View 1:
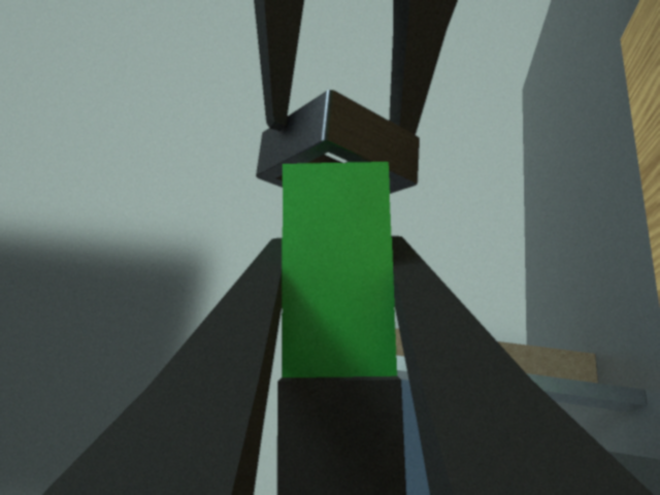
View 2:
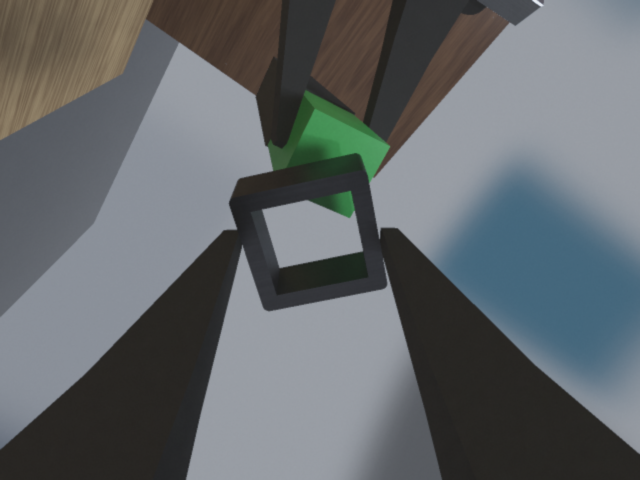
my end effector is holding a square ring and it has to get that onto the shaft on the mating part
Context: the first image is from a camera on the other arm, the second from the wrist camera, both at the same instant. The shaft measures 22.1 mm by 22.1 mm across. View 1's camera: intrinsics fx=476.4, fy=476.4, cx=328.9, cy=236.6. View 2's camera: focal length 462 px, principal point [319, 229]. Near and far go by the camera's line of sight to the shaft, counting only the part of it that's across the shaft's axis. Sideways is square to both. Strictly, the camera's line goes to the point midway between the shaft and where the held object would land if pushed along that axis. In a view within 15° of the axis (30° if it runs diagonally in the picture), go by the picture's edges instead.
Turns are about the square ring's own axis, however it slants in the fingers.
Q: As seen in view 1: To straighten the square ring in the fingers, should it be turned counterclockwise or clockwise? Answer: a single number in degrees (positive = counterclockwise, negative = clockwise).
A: 12
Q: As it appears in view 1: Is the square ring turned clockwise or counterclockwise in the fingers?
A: clockwise
